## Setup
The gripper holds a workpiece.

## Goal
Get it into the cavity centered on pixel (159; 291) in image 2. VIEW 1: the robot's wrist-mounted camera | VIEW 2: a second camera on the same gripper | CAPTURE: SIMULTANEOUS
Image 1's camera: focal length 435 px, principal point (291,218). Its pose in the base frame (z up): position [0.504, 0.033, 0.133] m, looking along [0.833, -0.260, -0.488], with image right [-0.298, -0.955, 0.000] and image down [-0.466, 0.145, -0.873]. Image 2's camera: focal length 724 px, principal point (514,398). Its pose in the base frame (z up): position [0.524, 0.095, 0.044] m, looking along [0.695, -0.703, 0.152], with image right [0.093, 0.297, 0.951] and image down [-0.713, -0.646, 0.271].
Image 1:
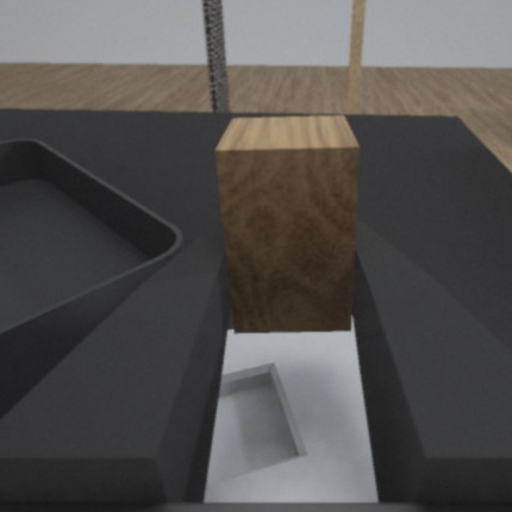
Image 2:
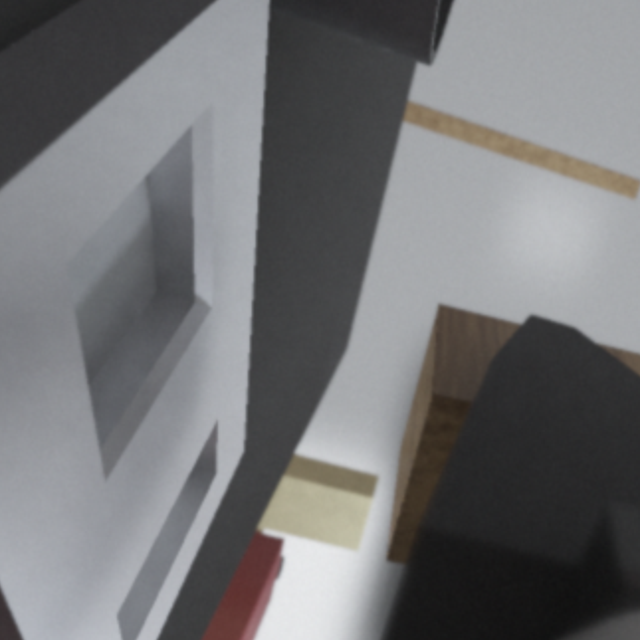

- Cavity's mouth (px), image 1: (234,418)
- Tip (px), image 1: (292,297)
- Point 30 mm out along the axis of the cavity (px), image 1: (227,349)
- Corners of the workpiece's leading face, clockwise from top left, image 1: (245,270), (339,268), (351,331), (234,333)
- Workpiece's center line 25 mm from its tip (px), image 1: (290,223)
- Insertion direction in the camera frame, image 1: [0.00, 0.87, 0.49]
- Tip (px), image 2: (413,425)
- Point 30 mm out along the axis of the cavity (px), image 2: (384,356)
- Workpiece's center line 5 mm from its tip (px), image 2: (442,431)
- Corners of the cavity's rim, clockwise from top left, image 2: (207,121), (207,305), (111,461), (79,268)
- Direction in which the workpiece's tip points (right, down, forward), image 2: [-0.96, -0.22, -0.20]
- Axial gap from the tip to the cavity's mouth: 37 mm
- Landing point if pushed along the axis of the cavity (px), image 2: (187,363)
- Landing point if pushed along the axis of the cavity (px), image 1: (292,381)
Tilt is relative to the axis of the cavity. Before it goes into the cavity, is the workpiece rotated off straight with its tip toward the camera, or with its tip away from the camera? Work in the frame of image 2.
It's rotated with its tip toward the camera.
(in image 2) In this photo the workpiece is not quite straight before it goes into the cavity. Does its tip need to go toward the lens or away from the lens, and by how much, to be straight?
Away from the lens, 2.6°
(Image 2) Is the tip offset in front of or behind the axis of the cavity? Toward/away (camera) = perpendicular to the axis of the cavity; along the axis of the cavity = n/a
Behind
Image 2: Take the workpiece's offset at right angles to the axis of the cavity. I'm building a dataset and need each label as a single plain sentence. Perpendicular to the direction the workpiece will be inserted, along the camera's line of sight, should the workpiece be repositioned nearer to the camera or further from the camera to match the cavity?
It should be repositioned nearer to the camera.
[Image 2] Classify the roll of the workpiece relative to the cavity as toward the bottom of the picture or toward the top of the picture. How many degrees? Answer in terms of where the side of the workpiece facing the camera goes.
17.3 degrees up
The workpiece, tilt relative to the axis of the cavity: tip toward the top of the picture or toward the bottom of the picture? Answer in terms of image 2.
Down
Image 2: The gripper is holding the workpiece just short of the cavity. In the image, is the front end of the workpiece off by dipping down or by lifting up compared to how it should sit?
down
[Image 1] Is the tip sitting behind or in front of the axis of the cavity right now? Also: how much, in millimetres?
12 mm behind
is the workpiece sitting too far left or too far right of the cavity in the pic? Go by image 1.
too far right
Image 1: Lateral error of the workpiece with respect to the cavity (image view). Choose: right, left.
Right
